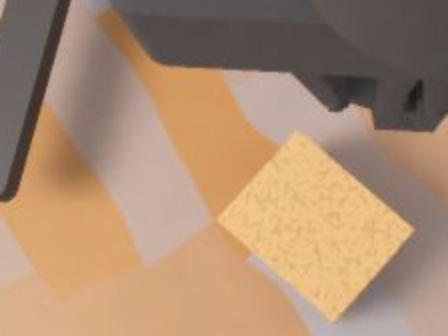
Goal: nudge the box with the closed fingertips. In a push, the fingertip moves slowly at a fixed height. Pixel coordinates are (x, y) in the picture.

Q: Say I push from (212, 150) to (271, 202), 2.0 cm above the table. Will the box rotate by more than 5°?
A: No.
